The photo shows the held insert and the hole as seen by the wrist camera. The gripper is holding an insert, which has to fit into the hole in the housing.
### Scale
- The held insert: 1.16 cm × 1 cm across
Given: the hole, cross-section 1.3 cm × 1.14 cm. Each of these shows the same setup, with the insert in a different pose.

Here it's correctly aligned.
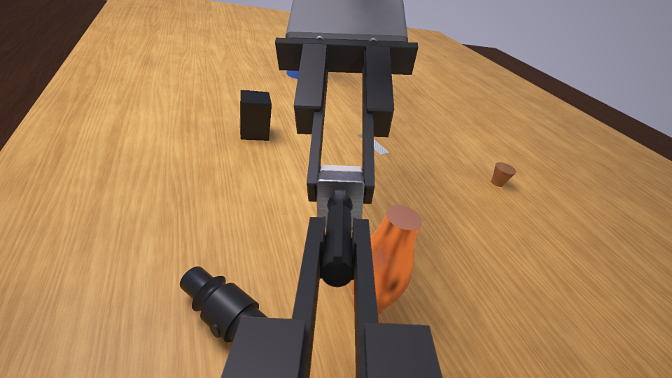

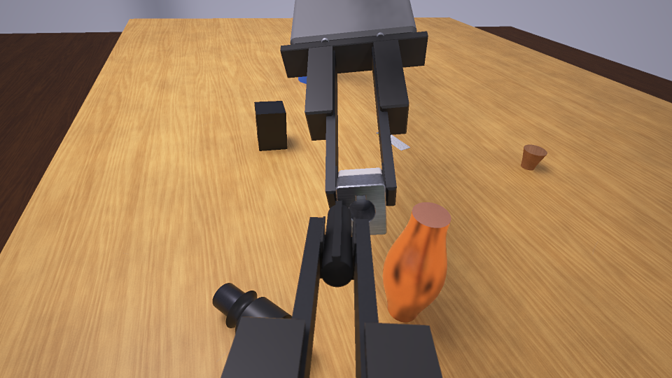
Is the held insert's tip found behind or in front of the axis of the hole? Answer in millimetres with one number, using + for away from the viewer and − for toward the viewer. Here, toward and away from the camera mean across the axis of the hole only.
0.7
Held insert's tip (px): [339, 214]

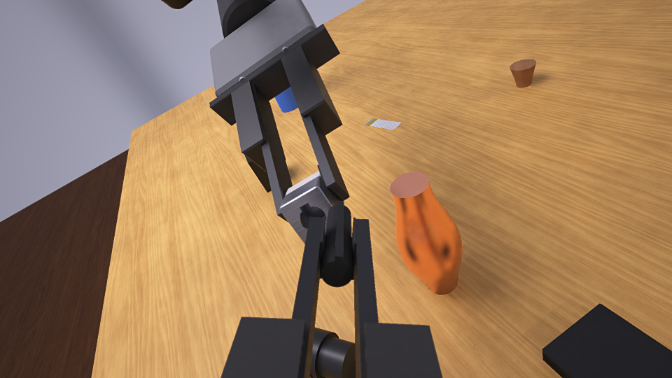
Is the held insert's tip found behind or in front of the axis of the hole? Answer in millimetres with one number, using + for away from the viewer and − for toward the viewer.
-5.2
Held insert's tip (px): [339, 214]

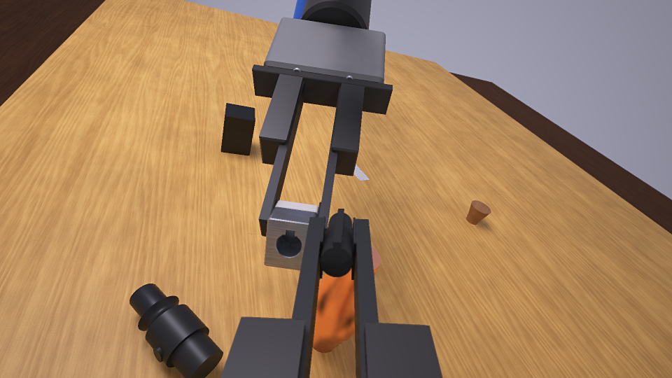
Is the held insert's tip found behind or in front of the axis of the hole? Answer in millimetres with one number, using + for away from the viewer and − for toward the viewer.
-16.4
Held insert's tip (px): [340, 223]
